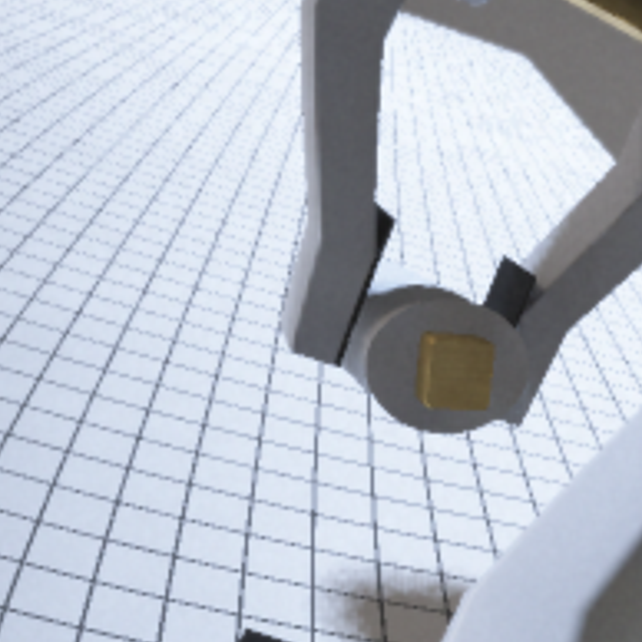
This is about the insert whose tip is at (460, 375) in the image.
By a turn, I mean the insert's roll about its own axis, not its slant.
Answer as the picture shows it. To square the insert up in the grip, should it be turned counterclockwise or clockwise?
clockwise
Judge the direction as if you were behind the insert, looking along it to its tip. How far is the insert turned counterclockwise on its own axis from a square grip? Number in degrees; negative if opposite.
-14
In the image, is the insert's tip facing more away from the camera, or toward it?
toward
